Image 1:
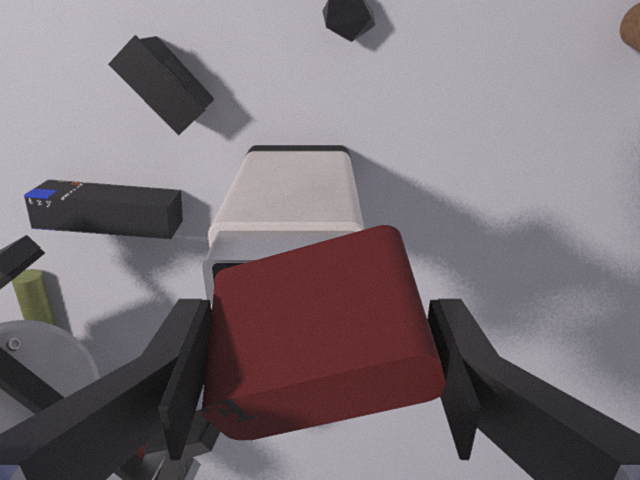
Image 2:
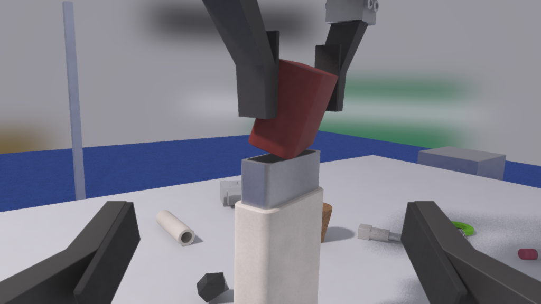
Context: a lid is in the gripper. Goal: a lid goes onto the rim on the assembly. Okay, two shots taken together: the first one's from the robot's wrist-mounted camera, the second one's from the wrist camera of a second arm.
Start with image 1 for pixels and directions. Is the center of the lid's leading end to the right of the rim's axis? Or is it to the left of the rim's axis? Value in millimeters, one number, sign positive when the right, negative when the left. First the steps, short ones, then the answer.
Leading end at (312, 272), rim at (283, 282)
Gap along the axis ≈ 3.7 mm
Pushed straight on, it lands at (312, 264)
Its miss has a component of 27.6 px to the right
Scale that way ≈ 3.89 px/mm
Offset = 27.6 / 3.89 = 7.1 mm
Answer: 7.1
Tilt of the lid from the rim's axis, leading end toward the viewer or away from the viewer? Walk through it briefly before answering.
Leading end at (312, 272)
30 mm back along its center line: (323, 384)
If it were straight, that would be at (309, 354)
The difference has a component of 34.1 px away from the viewer
At about 3.92 px/mm, that's 34.1 / 3.92 = 8.7 mm
Its rear end leans asin(8.7 / 30) = 17° that way, so its leading end points toward the viewer
Answer: toward
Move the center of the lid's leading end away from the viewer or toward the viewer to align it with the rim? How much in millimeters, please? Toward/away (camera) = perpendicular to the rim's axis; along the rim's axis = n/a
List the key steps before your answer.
Image 1: leading end at (312, 272), rim at (283, 282)
Image 2: leading end at (283, 142), rim at (284, 155)
Let g be the gap along the axis, d the offset away from image 1's camera, and s the offset to the right in image 1
s ≈ 7.1 mm
In image 1 it looks -3.5 mm out along the axis: 0.54 g + 0.84 d - 0.05 s = -3.5
In image 2 it looks 5.4 mm out along the axis: 0.98 g - 0.12 d + 0.15 s = 5.4
Solving: g = 3.7 mm, d = -6.1 mm
Answer: away, 6.1 mm
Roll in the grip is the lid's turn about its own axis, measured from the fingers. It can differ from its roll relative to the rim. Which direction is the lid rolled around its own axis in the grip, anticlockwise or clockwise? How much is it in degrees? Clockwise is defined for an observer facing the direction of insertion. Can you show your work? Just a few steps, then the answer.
Across its leading end, its midline runs from (225, 295) to (404, 247)
Square in the fingers, that would run from (217, 278) to (404, 266)
So it's rolled about 17° anticlockwise
Answer: anticlockwise, 17°
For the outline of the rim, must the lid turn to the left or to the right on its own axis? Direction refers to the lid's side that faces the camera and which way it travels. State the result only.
right
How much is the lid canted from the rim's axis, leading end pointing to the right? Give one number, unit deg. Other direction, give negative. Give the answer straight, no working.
-7
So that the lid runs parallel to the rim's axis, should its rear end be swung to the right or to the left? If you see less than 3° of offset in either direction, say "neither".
left
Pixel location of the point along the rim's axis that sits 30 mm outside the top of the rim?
(272, 363)
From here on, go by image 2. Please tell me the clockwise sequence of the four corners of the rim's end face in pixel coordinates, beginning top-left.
(239, 160), (296, 147), (322, 150), (268, 165)
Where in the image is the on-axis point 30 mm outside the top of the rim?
(286, 81)
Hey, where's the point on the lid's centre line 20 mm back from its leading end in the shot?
(299, 99)
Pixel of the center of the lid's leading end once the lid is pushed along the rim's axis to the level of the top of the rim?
(283, 150)
